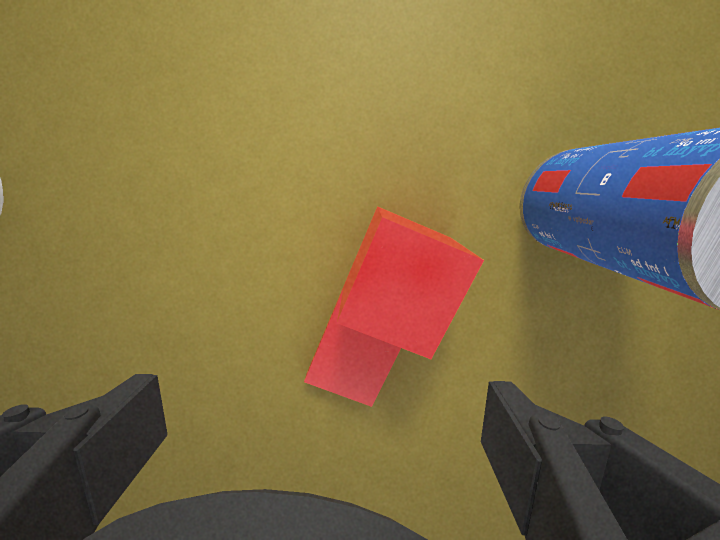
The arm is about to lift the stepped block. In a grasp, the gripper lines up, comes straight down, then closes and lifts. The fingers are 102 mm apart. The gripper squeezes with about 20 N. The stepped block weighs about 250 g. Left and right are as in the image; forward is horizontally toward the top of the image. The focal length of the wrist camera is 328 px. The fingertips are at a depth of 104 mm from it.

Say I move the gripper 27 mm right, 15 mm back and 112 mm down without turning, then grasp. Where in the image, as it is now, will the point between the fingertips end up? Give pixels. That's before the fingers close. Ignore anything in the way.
(385, 313)

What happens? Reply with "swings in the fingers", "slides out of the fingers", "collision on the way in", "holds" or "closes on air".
holds
